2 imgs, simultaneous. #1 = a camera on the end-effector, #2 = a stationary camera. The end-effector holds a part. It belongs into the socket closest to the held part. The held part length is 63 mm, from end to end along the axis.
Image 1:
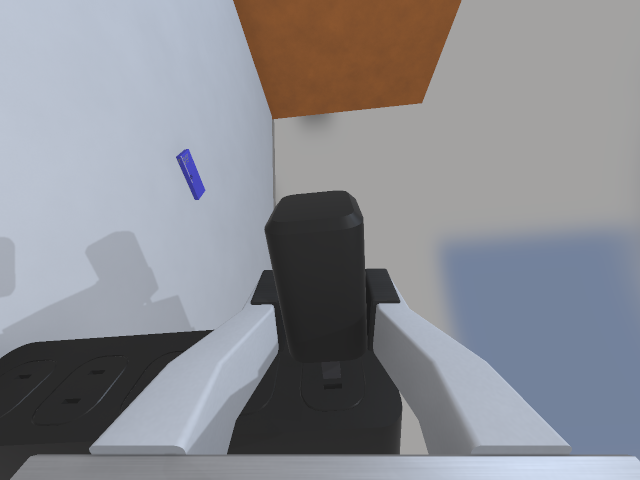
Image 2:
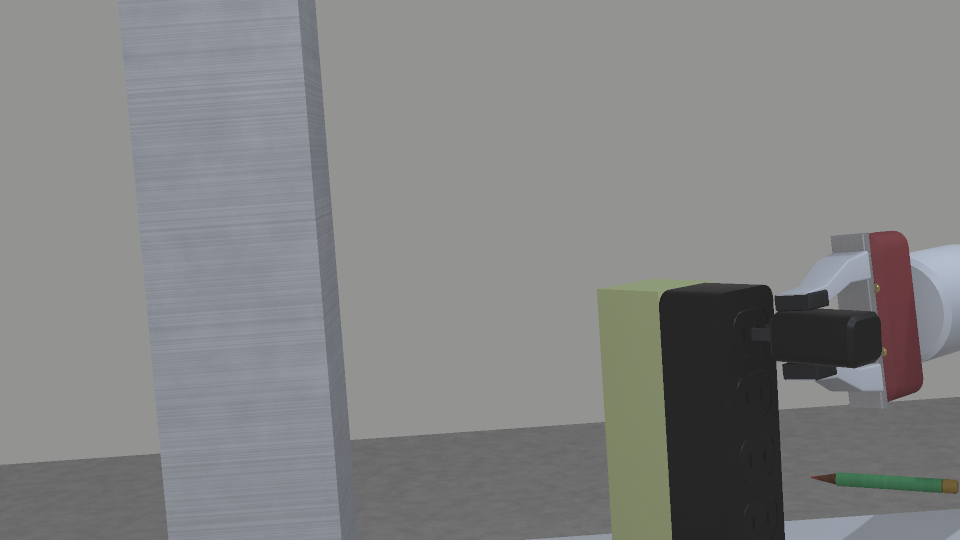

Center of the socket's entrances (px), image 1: (332, 371)
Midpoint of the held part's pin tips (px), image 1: (331, 362)
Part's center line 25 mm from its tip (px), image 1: (325, 310)
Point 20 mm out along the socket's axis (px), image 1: (327, 332)
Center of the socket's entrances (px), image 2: (751, 331)
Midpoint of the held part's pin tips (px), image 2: (758, 332)
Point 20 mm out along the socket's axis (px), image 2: (783, 334)
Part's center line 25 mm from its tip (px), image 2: (800, 335)
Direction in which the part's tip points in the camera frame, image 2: [-0.67, -0.02, 0.74]
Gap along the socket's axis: 4.9 mm
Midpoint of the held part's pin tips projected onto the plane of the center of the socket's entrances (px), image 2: (751, 331)
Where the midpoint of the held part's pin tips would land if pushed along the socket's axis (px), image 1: (332, 371)
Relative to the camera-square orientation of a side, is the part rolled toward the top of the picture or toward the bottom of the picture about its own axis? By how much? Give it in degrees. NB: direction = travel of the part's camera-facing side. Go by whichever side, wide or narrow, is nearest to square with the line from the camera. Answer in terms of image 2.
10.8° down
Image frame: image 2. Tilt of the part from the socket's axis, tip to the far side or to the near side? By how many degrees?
0.0°
